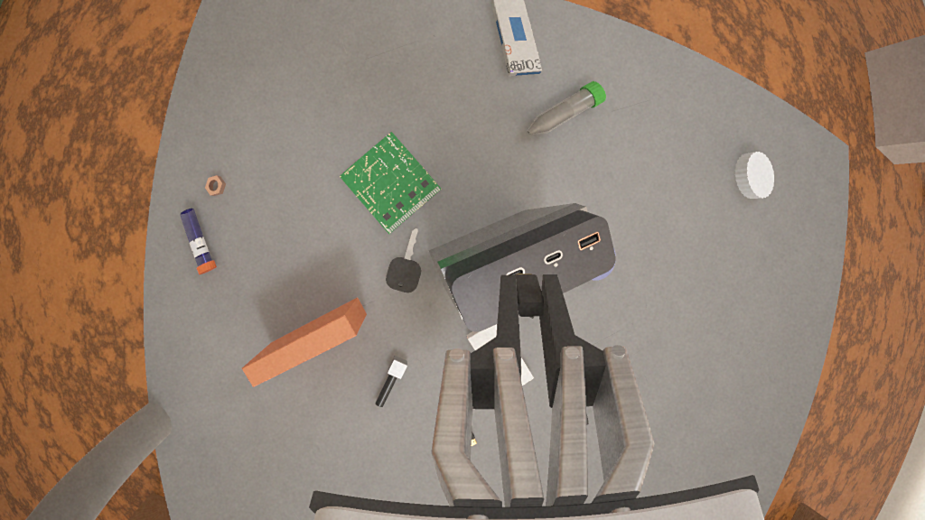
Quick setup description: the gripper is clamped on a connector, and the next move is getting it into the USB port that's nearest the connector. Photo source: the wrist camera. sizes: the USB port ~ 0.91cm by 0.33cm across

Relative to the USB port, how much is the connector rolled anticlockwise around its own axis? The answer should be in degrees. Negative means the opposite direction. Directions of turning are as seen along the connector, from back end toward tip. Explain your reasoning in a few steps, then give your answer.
Across its tip, its midline runs from (515, 275) to (532, 275)
Matched to the USB port, that would run from (515, 278) to (532, 273)
So it's rolled about 19° clockwise
=> -19
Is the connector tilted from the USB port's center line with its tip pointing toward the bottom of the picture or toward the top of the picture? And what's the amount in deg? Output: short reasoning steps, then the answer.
Tip at (524, 275)
30 mm back along its center line: (529, 300)
If it were straight, that would be at (550, 299)
The difference has a component of 1.1 px toward the bottom of the picture
At about 2.33 px/mm, that's 1.1 / 2.33 = 0.5 mm
Its back end leans asin(0.5 / 30) = 1° that way, so its tip points toward the top of the picture
=> 1° up
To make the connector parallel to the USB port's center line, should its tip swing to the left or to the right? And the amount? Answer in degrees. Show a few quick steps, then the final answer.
Tip at (524, 275)
30 mm back along its center line: (529, 300)
If it were straight, that would be at (550, 299)
The difference has a component of 19.5 px to the left
At about 2.31 px/mm, that's 19.5 / 2.31 = 8.4 mm
Its back end leans asin(8.4 / 30) = 16° that way, so its tip points to the right
=> 16° left
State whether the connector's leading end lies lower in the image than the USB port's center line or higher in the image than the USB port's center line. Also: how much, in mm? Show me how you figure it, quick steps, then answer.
Tip at (524, 275), USB port at (515, 274)
Gap along the axis ≈ 16.5 mm
Pushed straight in, it lands at (512, 265)
Its miss has a component of 9.0 px toward the top of the picture
Scale that way ≈ 1.88 px/mm
Offset = 9.0 / 1.88 = 4.8 mm
=> 4.8 mm higher
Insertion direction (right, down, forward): [-0.21, -0.27, 0.94]
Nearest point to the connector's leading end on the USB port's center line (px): (526, 285)
